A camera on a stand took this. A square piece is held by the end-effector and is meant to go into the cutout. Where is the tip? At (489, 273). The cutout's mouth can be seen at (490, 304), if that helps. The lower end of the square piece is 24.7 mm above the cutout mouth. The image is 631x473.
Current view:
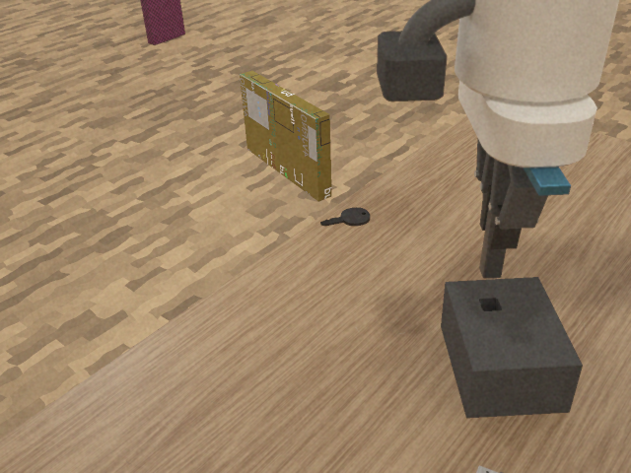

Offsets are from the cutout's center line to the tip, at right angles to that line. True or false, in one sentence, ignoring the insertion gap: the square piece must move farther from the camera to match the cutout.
False, it must not move farther from the camera.

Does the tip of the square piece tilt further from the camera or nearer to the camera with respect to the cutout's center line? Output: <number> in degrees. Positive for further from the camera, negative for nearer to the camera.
1

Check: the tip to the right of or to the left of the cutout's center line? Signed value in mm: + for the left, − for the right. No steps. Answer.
3.3
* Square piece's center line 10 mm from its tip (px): (492, 261)
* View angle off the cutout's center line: 50 deg
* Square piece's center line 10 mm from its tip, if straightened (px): (491, 261)
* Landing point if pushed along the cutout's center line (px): (485, 301)
